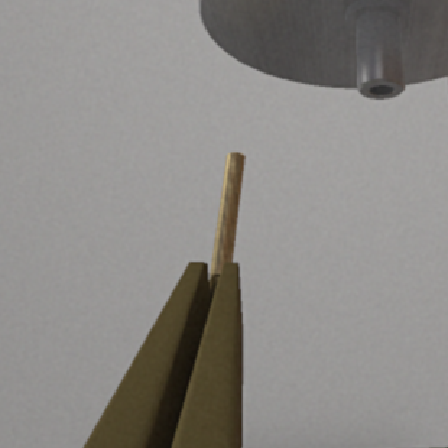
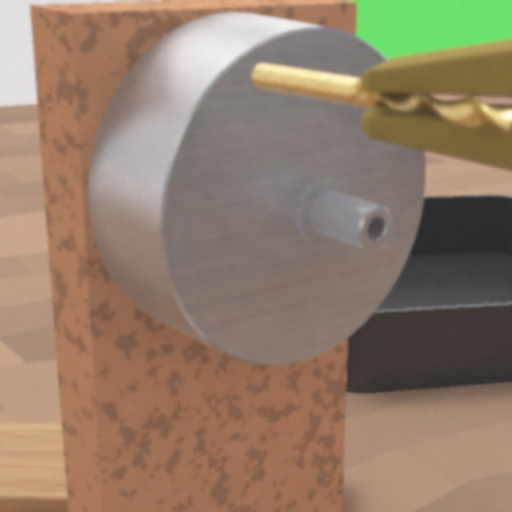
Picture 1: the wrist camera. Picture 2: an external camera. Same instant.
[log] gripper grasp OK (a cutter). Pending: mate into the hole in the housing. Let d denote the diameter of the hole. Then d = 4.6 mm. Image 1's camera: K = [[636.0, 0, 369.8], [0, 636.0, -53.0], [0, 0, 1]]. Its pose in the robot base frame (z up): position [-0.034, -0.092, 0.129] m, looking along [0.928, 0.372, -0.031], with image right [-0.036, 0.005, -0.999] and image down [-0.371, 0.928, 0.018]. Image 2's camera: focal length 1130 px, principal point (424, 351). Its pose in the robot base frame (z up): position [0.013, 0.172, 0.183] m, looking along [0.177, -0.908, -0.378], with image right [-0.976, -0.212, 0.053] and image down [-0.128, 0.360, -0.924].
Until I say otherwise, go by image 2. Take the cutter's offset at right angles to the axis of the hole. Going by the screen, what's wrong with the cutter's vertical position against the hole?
It's high

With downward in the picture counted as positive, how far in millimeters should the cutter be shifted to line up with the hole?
+19.3 mm

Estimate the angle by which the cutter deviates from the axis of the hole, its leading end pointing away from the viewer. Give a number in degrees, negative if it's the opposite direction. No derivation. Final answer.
0

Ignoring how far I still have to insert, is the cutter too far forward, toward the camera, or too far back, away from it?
It's too far forward.

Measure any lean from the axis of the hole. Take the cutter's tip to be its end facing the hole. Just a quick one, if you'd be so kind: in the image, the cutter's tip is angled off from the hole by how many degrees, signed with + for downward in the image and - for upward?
+2°

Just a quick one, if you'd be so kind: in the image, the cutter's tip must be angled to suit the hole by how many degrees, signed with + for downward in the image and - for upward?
-2°
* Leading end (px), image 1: (236, 154)
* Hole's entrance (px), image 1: (381, 90)
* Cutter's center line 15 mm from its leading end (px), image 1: (226, 229)
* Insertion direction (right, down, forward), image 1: [-0.03, -0.81, 0.59]
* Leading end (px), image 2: (260, 76)
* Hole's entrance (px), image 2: (376, 228)
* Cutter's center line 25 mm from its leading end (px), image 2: (369, 94)
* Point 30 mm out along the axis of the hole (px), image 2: (498, 269)
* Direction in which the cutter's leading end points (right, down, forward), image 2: [-0.72, -0.26, 0.64]
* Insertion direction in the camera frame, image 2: [-0.71, -0.30, 0.63]
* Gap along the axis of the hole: 1.3 mm
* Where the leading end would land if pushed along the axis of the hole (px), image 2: (255, 75)
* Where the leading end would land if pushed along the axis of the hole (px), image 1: (236, 148)

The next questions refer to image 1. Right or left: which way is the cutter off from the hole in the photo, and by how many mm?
Left, 27.8 mm

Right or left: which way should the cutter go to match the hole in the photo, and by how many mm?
Right, 27.8 mm
